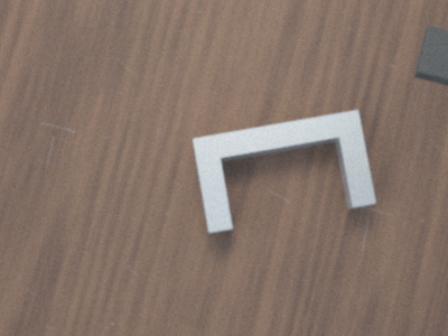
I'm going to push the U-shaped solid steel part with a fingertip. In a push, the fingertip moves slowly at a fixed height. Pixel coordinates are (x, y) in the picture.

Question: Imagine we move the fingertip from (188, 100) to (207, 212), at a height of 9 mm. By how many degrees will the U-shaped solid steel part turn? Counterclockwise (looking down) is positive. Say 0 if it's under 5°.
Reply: 34

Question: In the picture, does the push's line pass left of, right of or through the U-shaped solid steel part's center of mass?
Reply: Left of it

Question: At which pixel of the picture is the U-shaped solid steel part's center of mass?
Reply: (280, 159)

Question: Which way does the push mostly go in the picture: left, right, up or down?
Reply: down
